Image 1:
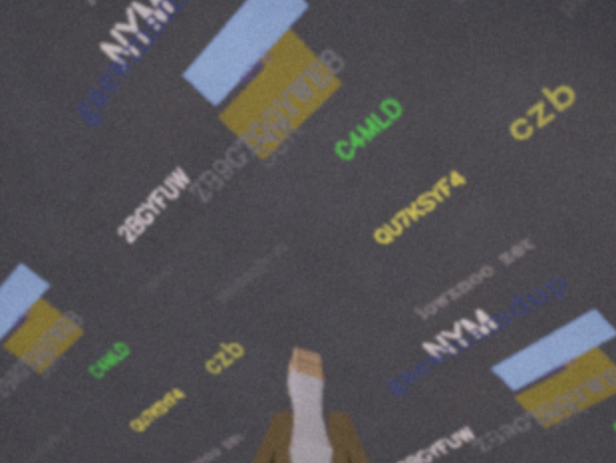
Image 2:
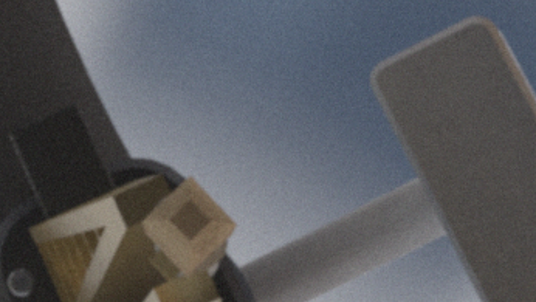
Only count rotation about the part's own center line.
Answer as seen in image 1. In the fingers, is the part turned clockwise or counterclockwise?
clockwise
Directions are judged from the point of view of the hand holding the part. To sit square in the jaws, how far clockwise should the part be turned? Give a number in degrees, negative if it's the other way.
-19
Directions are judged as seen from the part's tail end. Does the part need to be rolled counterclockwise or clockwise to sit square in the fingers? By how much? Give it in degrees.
counterclockwise, 19°
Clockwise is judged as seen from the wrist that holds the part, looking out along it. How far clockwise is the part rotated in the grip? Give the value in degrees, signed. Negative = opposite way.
+19
